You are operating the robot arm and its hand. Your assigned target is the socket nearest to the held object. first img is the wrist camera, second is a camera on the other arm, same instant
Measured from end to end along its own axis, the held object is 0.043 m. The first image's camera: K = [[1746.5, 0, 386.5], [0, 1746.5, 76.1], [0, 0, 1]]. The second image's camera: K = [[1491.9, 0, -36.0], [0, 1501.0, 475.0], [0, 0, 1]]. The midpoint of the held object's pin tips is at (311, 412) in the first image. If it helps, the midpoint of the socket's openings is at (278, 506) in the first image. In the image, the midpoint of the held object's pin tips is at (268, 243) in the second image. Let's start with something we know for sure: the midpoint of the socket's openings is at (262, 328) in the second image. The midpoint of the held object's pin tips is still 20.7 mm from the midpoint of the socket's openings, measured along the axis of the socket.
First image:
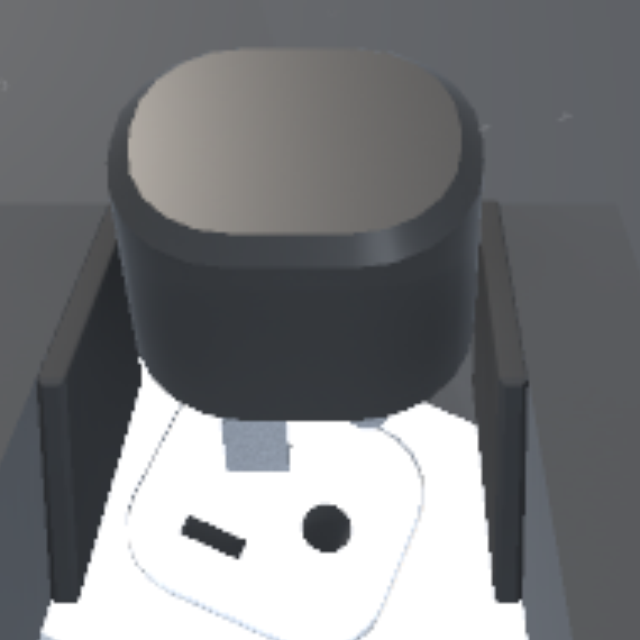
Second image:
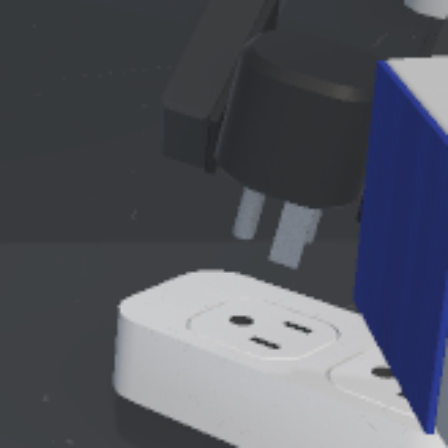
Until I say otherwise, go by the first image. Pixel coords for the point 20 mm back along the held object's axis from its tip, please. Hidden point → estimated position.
(304, 298)

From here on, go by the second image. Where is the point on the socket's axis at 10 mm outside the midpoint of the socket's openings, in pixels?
(268, 287)

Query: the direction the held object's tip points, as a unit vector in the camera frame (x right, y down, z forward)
[-0.12, 0.76, 0.63]

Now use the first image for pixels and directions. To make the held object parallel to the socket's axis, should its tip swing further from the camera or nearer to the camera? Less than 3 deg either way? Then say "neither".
Further

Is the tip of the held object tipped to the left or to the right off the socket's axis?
Right

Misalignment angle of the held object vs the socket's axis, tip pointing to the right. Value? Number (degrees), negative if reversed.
11

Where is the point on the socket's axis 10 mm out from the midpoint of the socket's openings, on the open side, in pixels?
(290, 470)

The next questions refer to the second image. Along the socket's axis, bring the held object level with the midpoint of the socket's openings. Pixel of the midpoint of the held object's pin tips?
(257, 330)

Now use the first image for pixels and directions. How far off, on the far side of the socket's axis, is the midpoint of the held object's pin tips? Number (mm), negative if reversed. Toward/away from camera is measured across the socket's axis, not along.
2

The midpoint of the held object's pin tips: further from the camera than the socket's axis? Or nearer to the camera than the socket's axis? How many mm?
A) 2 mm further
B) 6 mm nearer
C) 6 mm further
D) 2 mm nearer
A

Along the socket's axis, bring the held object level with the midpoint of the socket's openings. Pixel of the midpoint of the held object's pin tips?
(286, 491)

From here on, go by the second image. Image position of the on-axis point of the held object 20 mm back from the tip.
(292, 162)

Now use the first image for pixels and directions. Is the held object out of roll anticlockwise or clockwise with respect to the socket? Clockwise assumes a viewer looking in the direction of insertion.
Anticlockwise

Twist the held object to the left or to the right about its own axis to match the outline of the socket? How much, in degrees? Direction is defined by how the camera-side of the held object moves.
Left, 21 deg

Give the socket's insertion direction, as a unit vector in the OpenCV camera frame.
[-0.17, 0.58, 0.80]

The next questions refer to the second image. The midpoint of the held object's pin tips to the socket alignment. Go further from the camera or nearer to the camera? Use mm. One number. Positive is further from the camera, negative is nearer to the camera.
2

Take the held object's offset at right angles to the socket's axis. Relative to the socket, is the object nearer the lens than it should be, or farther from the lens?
Nearer
